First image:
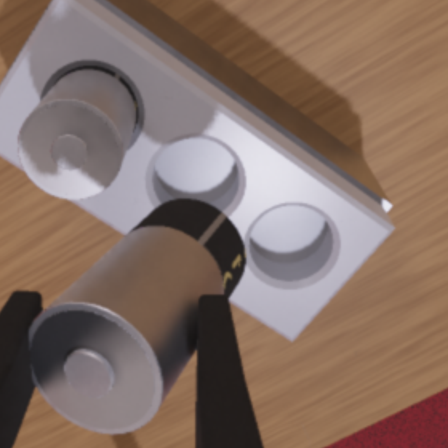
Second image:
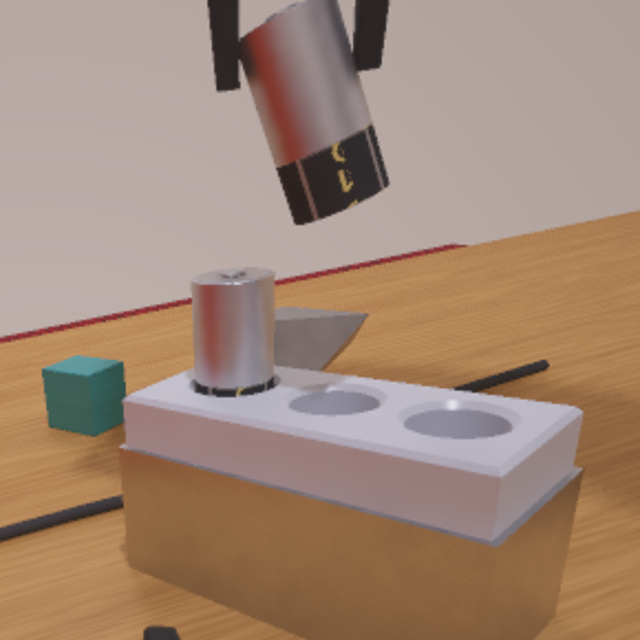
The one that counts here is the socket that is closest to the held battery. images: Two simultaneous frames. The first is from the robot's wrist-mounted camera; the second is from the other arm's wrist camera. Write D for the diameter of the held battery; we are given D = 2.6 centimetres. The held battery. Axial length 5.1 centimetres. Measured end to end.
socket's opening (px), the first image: [195, 182]
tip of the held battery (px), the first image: [192, 250]
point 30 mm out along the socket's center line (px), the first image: [193, 222]
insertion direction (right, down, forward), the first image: [0.00, -0.39, 0.92]
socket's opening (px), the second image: [333, 398]
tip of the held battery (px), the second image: [341, 205]
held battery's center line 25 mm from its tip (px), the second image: [313, 114]
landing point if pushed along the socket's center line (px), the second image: [333, 394]
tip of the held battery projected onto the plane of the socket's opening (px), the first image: [196, 169]
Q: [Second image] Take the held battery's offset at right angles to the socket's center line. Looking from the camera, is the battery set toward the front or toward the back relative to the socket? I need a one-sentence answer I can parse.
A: It is set toward the back.
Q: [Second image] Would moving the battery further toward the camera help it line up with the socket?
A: Yes
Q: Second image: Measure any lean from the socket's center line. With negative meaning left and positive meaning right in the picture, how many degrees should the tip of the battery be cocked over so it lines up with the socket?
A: -18.7°
